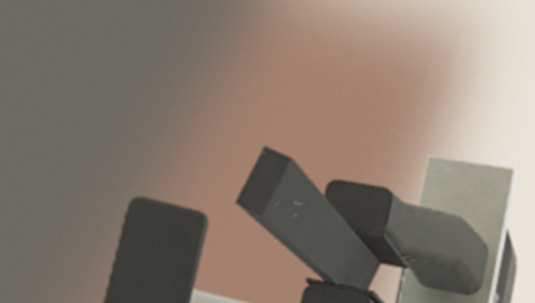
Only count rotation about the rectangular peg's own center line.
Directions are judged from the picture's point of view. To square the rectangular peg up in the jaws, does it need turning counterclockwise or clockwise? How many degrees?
Counterclockwise, 15°
